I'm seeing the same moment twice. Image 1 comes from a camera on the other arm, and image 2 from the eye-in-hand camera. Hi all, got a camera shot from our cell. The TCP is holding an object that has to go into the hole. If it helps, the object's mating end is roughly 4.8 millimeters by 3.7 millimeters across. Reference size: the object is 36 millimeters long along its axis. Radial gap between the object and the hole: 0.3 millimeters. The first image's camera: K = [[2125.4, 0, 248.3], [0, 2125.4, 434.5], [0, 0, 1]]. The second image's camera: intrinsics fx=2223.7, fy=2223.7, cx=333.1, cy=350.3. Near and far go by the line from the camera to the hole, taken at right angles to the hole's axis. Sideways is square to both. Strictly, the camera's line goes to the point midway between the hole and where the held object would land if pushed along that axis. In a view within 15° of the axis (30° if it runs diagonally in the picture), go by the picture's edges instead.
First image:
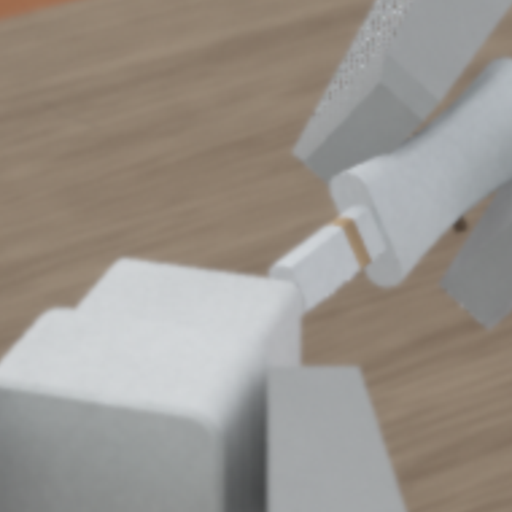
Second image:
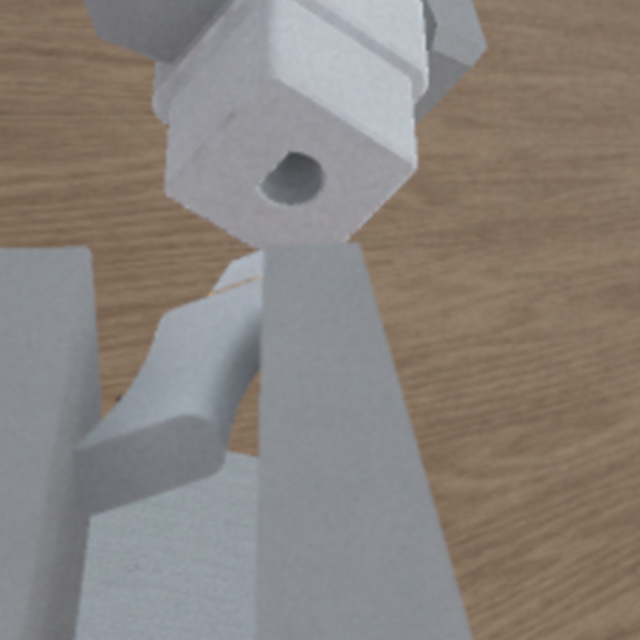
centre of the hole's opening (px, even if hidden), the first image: (208, 355)
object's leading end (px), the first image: (289, 289)
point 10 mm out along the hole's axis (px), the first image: (247, 301)
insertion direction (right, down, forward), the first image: [-0.30, 0.48, -0.83]
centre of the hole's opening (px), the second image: (290, 180)
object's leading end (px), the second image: (262, 267)
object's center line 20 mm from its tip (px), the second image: (201, 367)
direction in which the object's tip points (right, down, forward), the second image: [0.18, -0.37, 0.91]
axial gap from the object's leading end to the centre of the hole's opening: 13.2 mm
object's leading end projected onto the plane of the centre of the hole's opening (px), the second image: (264, 164)
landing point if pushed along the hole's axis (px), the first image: (240, 361)
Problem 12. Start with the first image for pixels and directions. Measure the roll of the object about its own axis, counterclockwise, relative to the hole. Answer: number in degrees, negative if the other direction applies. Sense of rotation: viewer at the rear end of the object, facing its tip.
-26.4
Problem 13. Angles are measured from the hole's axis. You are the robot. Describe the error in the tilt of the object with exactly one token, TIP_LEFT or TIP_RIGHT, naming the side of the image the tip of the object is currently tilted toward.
TIP_LEFT
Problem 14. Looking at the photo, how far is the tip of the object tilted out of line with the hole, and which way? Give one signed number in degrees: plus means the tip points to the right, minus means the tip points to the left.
-13.3°
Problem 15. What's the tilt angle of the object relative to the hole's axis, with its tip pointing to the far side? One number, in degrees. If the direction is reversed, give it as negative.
17.4
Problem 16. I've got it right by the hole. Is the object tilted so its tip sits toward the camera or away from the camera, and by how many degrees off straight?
Tip away from the camera, 17.4°
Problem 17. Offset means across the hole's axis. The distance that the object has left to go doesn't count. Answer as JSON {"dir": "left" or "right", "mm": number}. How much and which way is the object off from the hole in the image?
{"dir": "right", "mm": 2.3}
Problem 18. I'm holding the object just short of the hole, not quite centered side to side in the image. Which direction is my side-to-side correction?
Leftward.
